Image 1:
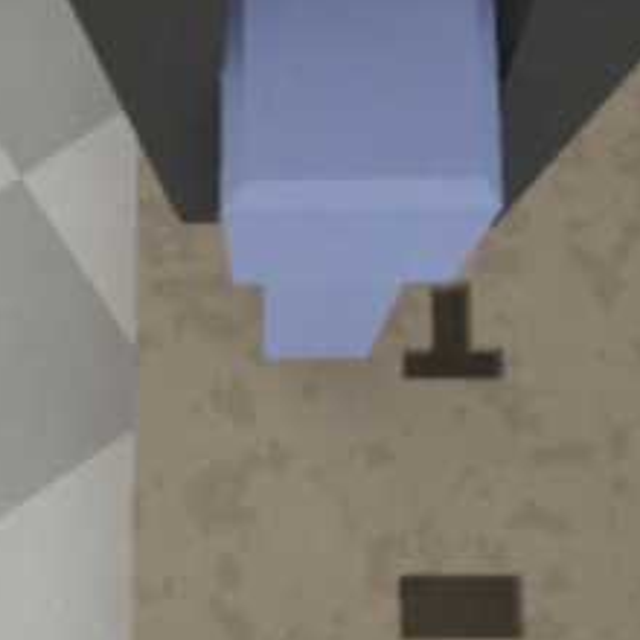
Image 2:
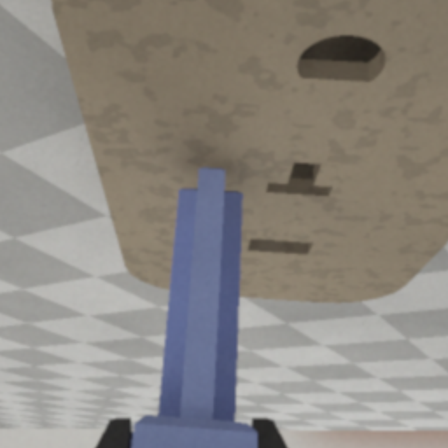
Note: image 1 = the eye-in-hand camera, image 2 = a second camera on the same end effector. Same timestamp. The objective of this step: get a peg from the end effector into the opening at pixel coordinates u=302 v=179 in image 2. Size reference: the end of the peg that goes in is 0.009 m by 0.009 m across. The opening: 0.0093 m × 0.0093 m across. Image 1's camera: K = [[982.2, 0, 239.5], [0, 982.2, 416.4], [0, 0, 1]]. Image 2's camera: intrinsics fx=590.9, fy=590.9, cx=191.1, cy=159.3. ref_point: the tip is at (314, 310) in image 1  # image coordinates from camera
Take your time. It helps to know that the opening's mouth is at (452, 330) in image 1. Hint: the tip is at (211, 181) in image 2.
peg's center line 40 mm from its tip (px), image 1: (351, 117)
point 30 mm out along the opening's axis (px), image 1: (542, 221)
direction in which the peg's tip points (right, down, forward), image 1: [0.03, 0.14, 0.99]
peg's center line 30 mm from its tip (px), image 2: (196, 415)
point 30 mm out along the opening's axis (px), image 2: (307, 407)
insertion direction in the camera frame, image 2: [0.07, -0.86, 0.50]
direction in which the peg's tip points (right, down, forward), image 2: [0.07, -0.86, 0.50]
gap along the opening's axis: 2.0 mm
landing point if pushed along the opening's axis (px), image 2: (212, 168)
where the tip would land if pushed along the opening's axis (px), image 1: (313, 316)
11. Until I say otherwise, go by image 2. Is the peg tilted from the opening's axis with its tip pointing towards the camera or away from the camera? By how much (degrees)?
0.0°
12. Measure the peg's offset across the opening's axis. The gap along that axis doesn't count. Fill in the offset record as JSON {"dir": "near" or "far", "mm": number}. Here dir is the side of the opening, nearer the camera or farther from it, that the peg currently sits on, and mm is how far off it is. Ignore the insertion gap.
{"dir": "near", "mm": 2.5}
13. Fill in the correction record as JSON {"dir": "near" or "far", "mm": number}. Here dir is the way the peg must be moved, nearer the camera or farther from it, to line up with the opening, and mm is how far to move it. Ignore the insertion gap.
{"dir": "far", "mm": 2.5}
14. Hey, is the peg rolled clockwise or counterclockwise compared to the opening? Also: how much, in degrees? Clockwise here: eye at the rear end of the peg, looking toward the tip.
0.0°
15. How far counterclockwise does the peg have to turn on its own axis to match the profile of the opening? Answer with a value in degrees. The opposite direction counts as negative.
0.0
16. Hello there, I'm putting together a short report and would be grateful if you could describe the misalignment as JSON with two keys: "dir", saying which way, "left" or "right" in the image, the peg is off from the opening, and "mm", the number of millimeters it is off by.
{"dir": "left", "mm": 12.6}
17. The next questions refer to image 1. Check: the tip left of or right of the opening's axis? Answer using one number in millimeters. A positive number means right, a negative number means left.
-12.8
